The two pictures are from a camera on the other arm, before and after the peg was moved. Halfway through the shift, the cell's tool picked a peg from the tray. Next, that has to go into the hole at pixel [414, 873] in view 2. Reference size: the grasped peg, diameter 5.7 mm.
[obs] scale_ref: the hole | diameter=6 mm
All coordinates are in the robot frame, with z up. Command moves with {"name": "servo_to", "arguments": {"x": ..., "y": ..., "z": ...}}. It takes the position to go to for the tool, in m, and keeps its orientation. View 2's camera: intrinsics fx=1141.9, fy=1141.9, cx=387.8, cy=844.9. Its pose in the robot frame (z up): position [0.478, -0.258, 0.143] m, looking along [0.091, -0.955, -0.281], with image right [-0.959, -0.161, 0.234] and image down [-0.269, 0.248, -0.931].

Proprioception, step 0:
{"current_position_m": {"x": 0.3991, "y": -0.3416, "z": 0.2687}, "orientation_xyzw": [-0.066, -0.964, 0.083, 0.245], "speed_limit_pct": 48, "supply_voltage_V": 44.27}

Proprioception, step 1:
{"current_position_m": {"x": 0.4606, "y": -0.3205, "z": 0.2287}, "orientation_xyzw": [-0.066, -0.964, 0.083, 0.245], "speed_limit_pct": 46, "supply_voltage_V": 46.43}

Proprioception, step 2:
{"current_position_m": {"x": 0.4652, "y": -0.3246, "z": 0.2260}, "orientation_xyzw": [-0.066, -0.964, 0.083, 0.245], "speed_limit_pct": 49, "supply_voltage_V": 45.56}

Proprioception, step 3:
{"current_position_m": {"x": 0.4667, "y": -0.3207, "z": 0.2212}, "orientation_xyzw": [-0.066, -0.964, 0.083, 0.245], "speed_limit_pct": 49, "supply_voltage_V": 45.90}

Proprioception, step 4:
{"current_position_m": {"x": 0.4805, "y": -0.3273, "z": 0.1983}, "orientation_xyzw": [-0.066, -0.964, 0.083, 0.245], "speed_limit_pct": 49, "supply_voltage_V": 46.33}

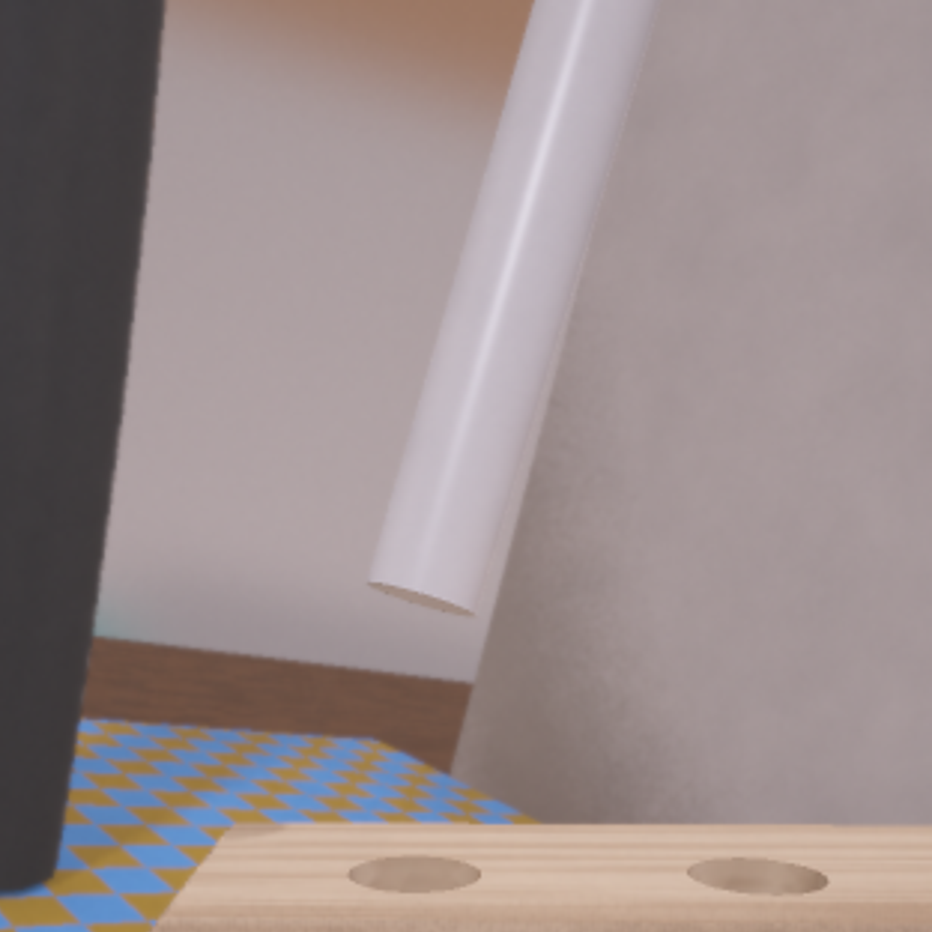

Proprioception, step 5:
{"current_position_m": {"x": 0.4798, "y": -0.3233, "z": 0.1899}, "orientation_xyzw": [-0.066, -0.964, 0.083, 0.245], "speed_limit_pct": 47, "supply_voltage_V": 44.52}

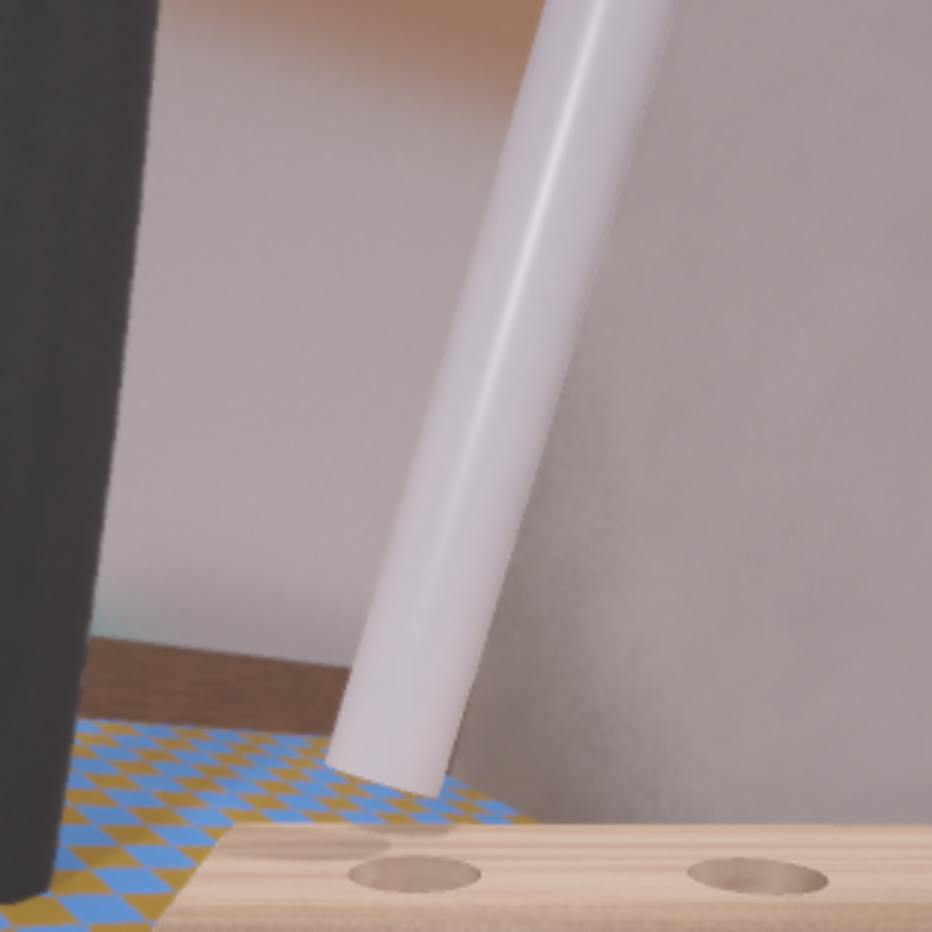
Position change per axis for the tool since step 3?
{"x": 0.0131, "y": -0.0026, "z": -0.0313}

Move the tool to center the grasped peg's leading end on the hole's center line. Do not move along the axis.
{"name": "servo_to", "arguments": {"x": 0.4776, "y": -0.3188, "z": 0.1904}}
